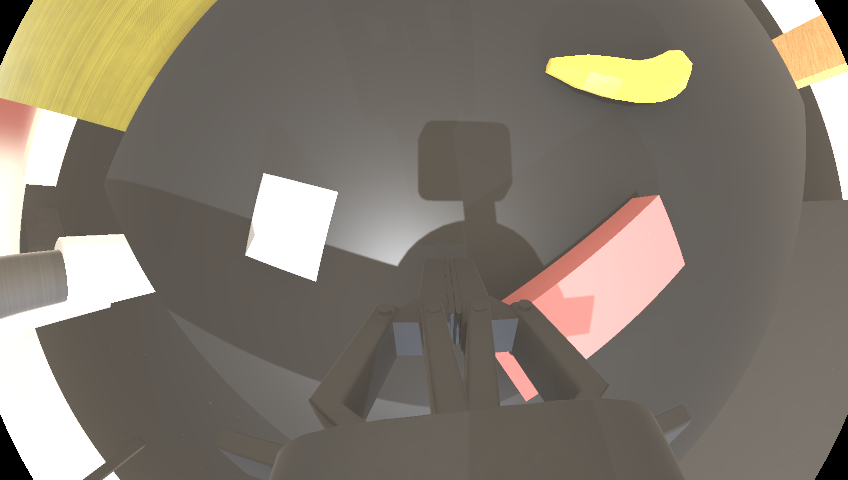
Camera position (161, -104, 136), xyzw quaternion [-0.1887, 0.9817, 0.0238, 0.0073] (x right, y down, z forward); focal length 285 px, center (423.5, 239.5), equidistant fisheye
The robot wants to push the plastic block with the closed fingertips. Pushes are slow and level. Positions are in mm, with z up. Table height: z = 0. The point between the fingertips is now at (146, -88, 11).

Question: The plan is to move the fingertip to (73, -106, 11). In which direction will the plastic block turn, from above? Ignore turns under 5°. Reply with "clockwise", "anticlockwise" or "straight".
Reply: anticlockwise

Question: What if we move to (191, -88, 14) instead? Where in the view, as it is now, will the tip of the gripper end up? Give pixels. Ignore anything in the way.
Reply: (354, 236)

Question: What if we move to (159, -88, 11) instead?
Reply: (421, 263)
